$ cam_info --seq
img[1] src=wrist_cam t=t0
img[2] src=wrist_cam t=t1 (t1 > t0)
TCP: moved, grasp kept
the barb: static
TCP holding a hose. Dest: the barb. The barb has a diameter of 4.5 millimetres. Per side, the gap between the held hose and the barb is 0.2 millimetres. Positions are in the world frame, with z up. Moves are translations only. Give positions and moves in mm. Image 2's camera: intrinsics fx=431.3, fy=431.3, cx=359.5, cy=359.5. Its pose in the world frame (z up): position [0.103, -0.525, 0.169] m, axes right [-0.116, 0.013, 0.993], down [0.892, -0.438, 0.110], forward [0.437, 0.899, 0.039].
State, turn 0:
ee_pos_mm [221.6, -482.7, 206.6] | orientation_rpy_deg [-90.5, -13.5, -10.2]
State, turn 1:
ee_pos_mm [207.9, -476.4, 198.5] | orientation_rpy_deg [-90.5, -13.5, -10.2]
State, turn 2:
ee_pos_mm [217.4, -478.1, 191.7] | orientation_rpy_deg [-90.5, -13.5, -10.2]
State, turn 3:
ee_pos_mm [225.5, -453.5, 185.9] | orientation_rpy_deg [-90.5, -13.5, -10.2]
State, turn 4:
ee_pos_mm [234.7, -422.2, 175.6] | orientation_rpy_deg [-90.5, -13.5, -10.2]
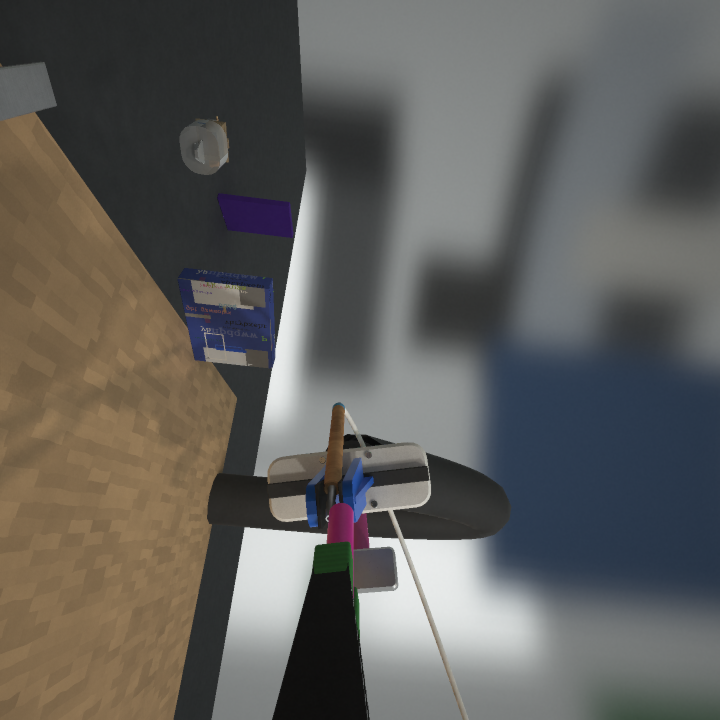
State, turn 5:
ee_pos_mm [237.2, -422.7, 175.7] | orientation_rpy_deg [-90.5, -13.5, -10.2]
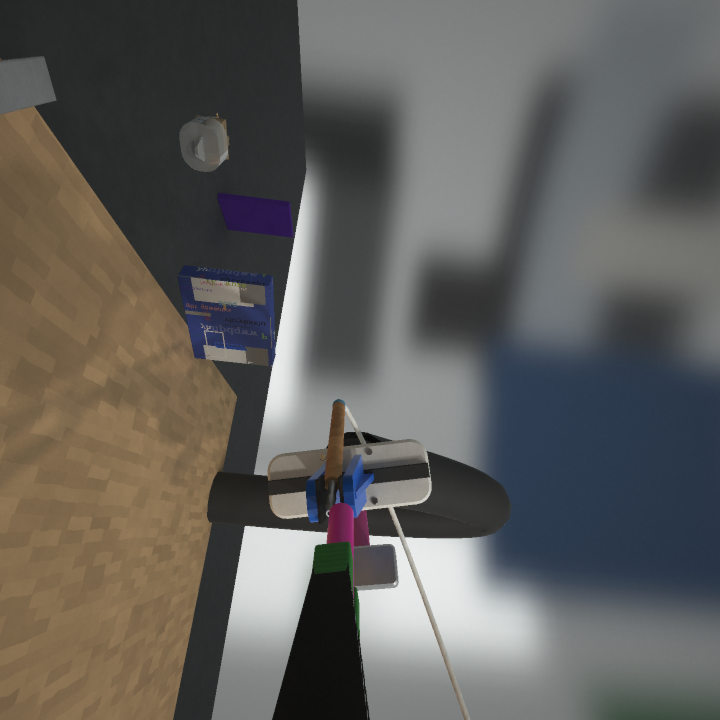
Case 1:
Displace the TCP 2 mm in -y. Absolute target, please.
[237.2, -424.7, 175.7]

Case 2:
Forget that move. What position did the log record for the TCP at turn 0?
[221.6, -482.7, 206.6]

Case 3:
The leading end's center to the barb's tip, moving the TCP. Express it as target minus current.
[0.9, -0.1, -4.7]
